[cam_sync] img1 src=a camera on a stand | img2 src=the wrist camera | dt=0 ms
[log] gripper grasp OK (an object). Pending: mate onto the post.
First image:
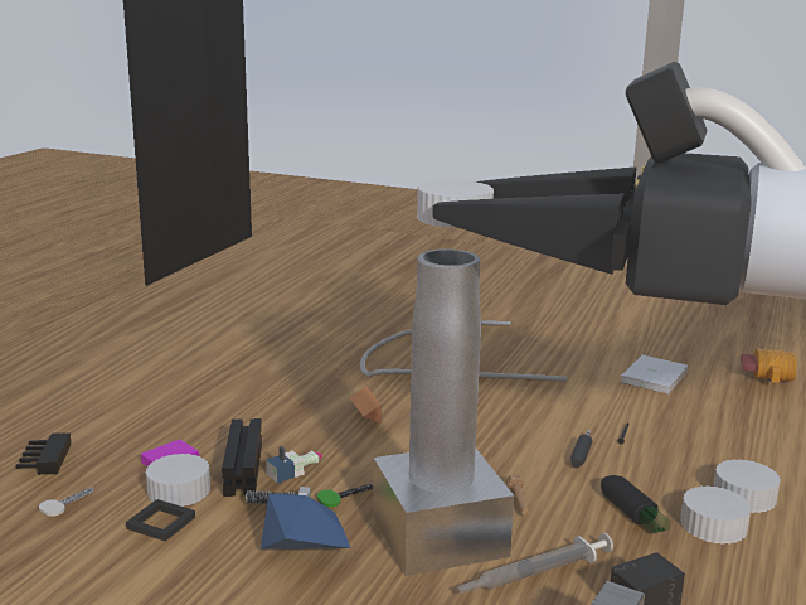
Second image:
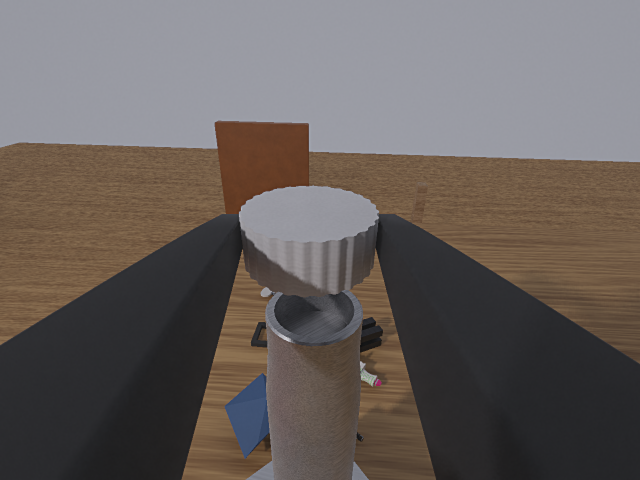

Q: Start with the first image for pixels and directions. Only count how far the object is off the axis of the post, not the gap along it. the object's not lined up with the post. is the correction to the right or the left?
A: to the left
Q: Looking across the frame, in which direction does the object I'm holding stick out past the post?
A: To the right.
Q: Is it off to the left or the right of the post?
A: right
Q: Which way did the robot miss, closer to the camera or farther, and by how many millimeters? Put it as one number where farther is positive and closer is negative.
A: -2 mm
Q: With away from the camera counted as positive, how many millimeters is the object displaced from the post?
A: -2 mm
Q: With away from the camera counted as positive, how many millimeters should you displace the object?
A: 2 mm
